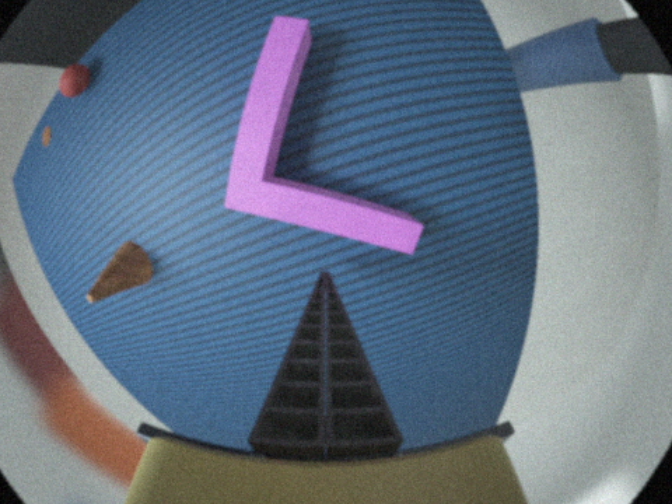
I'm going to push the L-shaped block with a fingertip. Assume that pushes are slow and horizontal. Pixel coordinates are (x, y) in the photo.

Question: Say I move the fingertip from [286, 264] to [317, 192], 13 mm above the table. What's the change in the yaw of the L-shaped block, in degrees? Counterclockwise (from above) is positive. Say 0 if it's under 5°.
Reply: 10
